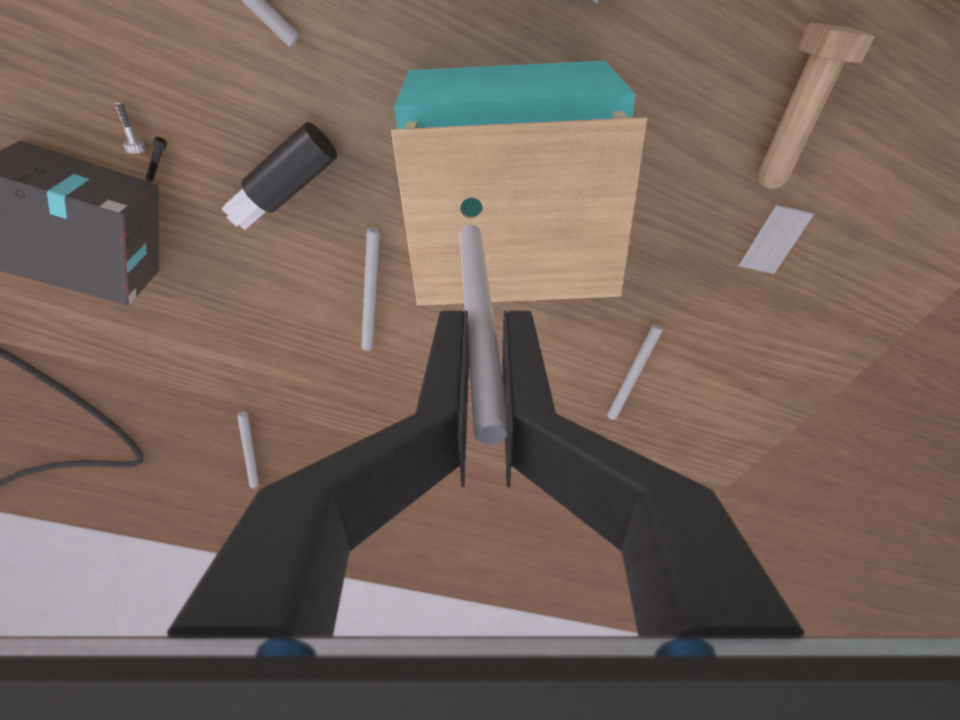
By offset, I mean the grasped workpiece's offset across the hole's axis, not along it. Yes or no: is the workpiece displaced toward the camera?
Yes
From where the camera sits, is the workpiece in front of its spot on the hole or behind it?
in front
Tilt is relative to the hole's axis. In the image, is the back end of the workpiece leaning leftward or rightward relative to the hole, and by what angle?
Rightward, 3°
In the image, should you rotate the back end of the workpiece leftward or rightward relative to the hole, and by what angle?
Leftward, 3°
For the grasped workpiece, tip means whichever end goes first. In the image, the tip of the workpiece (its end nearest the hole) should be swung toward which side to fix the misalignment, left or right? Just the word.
right
